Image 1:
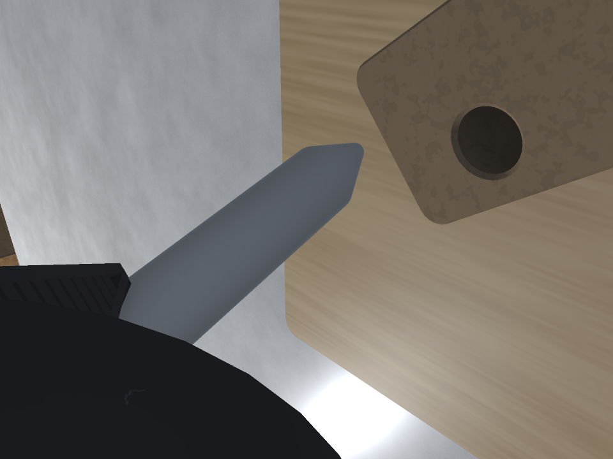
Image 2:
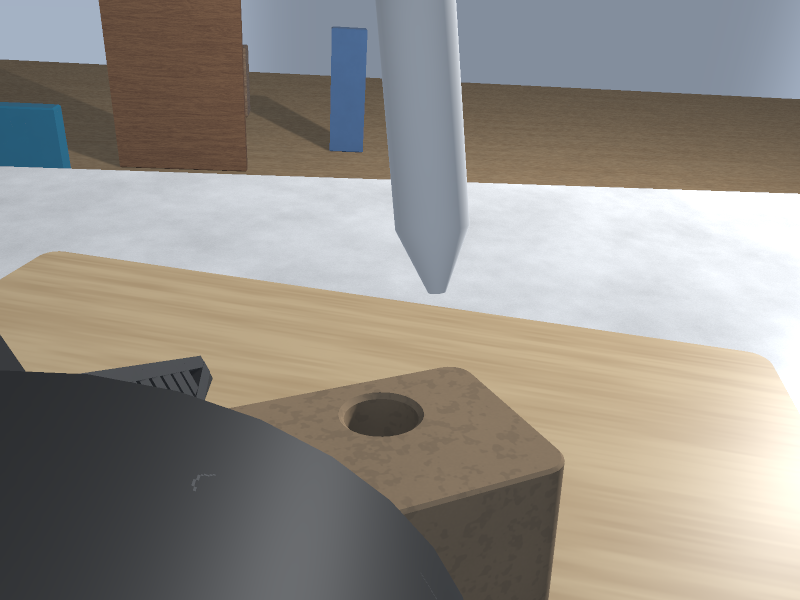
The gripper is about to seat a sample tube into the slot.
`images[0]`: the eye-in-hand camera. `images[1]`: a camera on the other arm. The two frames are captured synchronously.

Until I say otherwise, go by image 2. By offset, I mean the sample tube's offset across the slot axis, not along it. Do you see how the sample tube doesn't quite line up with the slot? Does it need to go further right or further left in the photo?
It needs to go further left.
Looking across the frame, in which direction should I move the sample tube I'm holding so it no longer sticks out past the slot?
To the left.
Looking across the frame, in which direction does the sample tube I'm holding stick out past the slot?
To the right.
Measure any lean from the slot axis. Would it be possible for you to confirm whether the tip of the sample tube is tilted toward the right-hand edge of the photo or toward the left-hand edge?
It is tilted toward the right-hand edge.
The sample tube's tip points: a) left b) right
b
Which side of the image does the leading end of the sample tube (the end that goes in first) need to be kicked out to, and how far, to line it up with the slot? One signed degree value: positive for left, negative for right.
6°
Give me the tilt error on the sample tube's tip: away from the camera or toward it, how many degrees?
Toward the camera, 7°
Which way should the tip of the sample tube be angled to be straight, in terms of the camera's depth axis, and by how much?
Away from the camera, 7°
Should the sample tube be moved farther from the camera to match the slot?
Yes
